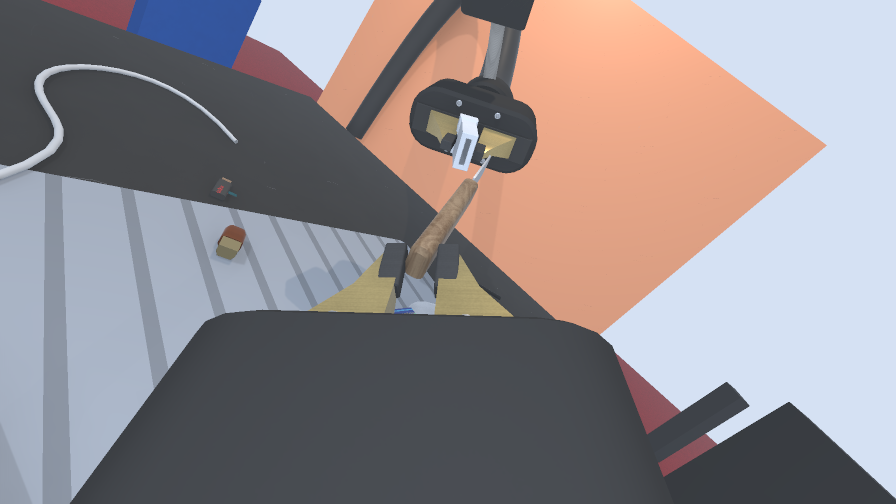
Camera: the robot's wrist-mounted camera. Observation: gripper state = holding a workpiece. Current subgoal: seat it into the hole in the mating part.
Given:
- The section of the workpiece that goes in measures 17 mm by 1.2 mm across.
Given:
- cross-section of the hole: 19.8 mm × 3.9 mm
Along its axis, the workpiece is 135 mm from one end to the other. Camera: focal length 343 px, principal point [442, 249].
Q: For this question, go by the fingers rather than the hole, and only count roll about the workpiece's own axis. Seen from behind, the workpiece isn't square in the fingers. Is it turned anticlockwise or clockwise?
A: clockwise
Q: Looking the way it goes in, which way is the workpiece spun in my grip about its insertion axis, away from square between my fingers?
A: Clockwise
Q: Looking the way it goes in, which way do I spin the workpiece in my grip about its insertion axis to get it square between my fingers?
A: Counterclockwise
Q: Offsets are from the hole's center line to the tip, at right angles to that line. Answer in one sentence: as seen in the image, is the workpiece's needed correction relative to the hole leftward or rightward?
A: Its needed correction is leftward.
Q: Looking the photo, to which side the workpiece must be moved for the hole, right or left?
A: Left
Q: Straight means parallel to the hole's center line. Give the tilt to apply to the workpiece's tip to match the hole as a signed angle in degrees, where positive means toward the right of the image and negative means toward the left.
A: -16°
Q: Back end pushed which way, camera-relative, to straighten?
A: Away from the camera.
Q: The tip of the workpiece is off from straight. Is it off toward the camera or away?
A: away
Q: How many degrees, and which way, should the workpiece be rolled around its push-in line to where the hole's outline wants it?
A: 6° counterclockwise.
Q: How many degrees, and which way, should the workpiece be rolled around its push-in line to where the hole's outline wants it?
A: 6° counterclockwise.
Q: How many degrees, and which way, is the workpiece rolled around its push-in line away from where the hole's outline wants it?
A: 6° clockwise.
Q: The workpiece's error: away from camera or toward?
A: Away from the camera.
